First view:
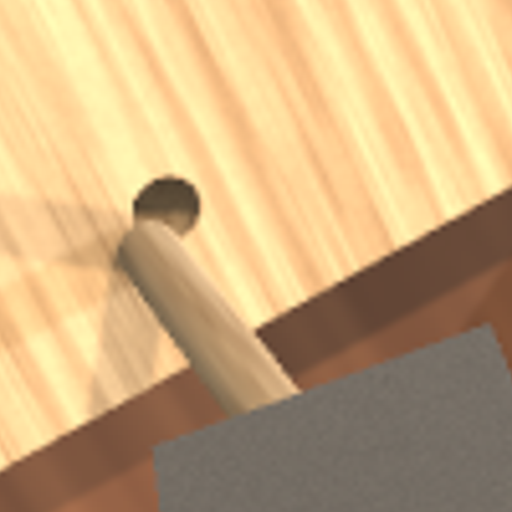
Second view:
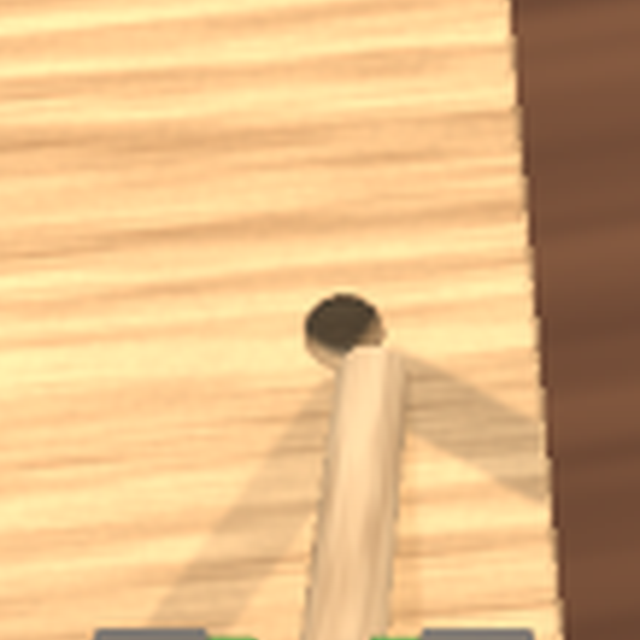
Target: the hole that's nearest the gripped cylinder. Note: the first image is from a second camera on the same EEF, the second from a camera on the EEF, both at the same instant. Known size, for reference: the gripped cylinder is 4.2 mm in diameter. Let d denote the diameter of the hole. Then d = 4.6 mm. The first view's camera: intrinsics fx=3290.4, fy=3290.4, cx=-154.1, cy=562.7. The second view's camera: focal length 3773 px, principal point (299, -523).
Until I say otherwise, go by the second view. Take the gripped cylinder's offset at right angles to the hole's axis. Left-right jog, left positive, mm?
1.5 mm
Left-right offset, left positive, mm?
-1.5 mm
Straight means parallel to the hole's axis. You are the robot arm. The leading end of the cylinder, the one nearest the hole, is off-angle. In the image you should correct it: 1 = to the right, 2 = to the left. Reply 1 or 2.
2
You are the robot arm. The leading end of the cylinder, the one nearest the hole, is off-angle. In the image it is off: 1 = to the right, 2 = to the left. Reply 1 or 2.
1
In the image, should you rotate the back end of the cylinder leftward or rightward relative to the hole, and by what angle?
Rightward, 3.4°
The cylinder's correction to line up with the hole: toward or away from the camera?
Toward
